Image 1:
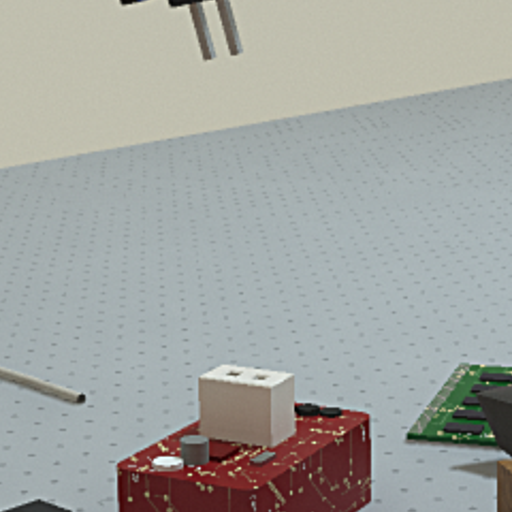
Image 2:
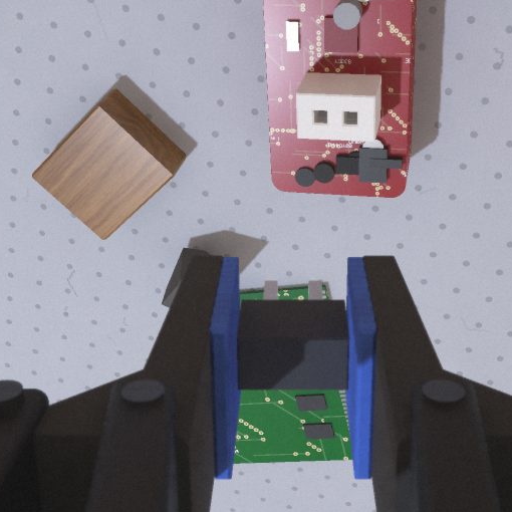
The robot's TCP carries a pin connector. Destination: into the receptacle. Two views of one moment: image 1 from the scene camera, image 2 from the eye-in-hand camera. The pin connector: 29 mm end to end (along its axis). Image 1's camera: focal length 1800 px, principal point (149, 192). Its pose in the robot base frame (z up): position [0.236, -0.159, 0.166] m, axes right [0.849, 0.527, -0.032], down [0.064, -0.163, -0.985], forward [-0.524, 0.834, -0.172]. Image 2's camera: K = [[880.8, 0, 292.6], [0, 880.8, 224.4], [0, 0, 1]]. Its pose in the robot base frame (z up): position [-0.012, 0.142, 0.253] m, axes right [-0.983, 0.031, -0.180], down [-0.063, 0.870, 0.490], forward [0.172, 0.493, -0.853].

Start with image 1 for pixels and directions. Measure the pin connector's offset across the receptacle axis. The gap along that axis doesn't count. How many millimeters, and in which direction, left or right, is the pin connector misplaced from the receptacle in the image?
3.7 mm, left

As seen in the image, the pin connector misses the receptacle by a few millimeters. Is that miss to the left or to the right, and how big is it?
To the left, 3.7 mm

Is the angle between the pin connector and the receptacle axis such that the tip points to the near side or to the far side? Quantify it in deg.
3° to the far side

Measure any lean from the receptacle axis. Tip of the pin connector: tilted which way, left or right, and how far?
14° to the right
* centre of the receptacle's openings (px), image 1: (246, 374)
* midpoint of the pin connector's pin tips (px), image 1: (223, 56)
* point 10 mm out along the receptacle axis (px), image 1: (245, 337)
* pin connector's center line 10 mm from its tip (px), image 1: (212, 17)
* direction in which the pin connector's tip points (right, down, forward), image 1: [0.27, 0.94, 0.21]
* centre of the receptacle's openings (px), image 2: (335, 118)
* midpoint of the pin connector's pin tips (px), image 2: (293, 286)
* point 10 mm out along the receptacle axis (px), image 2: (329, 133)
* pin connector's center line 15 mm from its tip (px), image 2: (293, 323)
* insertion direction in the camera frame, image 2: [0.18, -0.49, 0.85]
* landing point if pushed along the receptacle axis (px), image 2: (349, 115)
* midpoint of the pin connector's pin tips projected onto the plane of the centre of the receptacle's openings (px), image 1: (231, 374)

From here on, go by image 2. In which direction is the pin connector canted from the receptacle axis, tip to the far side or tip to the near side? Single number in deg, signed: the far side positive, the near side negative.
12

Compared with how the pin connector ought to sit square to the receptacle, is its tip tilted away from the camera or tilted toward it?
Away from the camera

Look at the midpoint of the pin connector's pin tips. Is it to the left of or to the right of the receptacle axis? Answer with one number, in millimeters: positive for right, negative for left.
3.2
